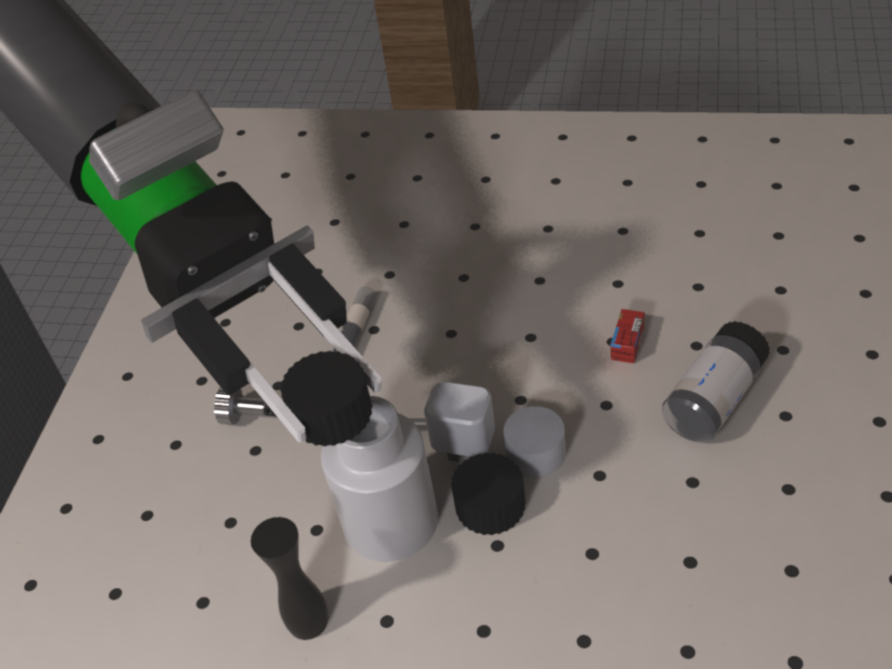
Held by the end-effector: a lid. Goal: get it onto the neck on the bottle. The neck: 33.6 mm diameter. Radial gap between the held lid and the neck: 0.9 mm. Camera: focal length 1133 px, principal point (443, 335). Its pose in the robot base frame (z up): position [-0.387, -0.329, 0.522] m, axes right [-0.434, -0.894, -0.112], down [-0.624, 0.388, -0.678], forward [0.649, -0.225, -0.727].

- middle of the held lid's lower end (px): (331, 413)
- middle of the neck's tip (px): (364, 420)
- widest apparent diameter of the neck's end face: 65 px
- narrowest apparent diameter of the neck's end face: 49 px
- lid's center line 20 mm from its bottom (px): (323, 385)
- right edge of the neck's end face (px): (395, 411)
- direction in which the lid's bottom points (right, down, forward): [0.11, 0.68, 0.73]
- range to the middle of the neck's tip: 56.6 cm
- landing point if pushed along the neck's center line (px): (341, 448)
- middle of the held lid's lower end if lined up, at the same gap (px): (355, 385)
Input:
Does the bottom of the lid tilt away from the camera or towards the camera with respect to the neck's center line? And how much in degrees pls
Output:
0.0°
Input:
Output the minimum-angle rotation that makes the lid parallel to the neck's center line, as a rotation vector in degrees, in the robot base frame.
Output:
[0, 0, 0]
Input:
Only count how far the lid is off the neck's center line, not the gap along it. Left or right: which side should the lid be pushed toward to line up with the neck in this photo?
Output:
right
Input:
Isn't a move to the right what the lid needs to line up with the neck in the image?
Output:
Yes
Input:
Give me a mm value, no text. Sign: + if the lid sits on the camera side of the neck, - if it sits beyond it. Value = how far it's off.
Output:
13
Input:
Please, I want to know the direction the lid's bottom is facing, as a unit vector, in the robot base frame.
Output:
[0.00, 0.00, -1.00]
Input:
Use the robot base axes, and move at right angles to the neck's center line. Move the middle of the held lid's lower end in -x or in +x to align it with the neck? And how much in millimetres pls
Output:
+x, 10 mm
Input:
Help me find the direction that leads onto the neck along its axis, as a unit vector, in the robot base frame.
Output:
[0.00, 0.00, -1.00]
